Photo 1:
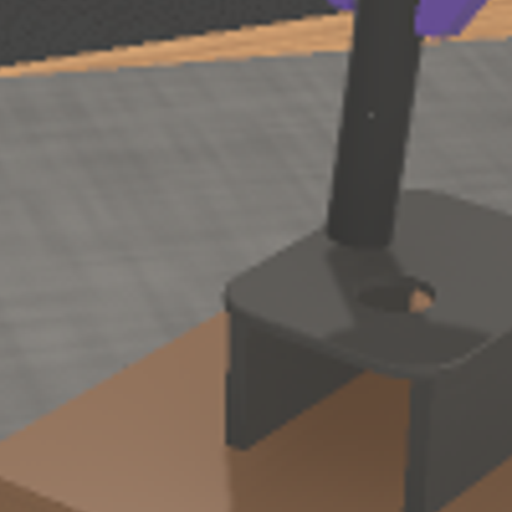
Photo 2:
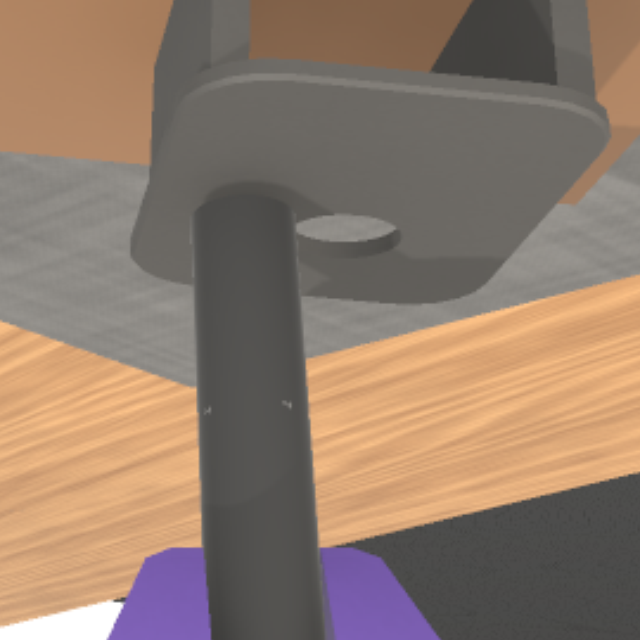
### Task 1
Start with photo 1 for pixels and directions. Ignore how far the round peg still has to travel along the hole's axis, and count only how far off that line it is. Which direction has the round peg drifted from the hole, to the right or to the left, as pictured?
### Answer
It has drifted to the left.
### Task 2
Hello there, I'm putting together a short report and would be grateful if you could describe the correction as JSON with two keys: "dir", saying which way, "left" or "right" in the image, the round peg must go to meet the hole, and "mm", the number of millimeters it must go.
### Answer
{"dir": "right", "mm": 4.9}
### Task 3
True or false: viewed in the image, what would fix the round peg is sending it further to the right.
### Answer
True
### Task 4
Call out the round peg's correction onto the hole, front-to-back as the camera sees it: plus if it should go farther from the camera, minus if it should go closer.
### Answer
-11.6 mm
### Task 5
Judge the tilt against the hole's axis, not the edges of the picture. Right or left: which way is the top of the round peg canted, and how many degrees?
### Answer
Right, 4.8 degrees
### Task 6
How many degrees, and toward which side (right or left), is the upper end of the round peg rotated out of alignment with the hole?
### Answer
4.8° to the right
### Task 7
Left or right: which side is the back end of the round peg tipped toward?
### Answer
Right
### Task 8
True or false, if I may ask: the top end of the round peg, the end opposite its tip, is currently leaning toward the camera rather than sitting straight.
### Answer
False
